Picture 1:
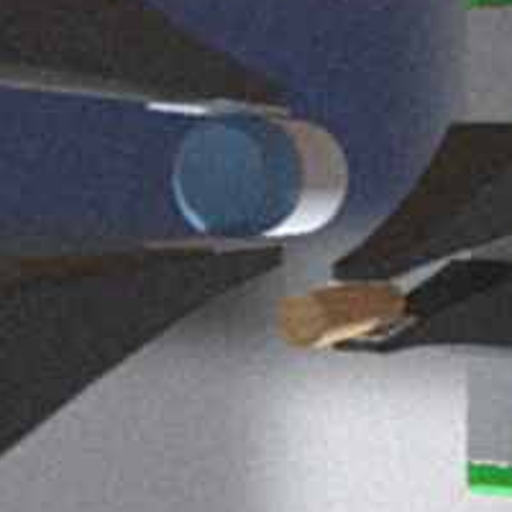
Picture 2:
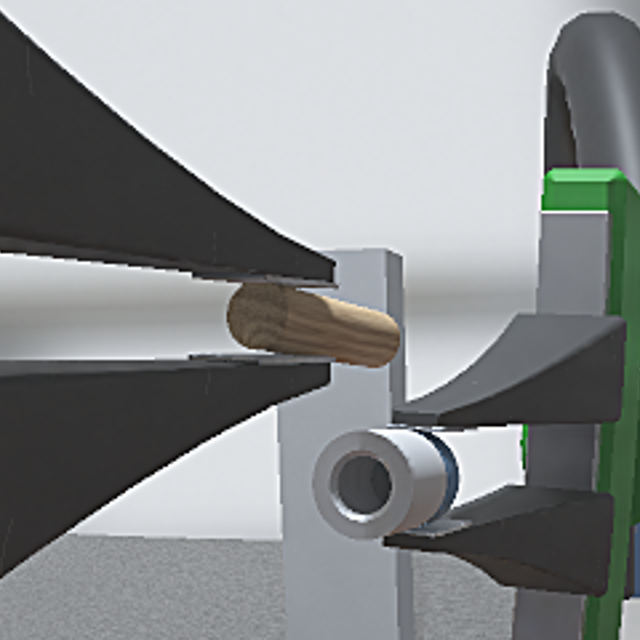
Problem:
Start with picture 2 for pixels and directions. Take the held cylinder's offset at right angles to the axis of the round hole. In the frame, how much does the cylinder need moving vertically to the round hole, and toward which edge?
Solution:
23.0 mm, toward the bottom edge
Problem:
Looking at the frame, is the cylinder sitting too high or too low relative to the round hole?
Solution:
Too high
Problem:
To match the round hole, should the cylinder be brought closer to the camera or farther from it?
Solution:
Farther
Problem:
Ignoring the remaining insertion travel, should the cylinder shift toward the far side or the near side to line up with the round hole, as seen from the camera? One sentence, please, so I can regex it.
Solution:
It should shift toward the far side.
